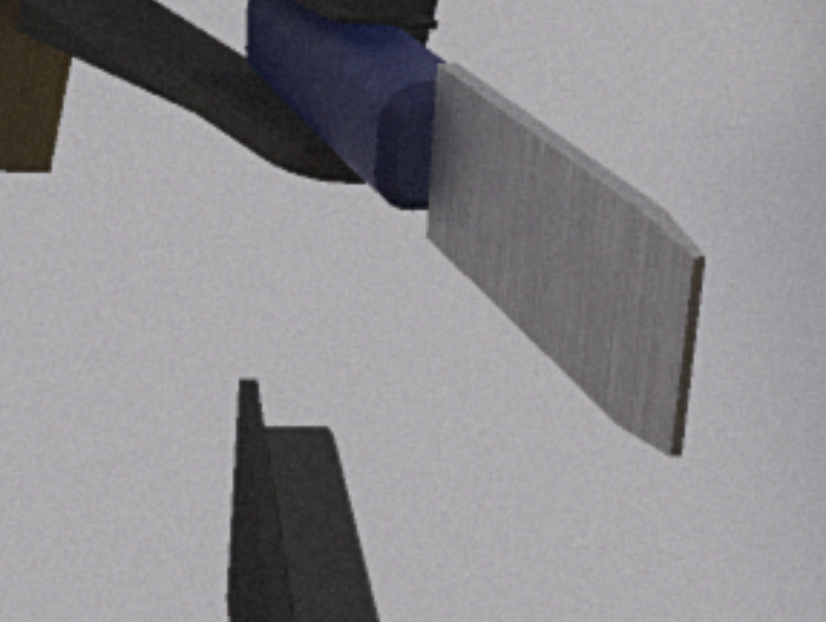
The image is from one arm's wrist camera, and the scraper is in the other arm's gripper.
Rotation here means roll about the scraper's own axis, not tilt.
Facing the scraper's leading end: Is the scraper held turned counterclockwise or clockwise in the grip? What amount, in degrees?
11° counterclockwise
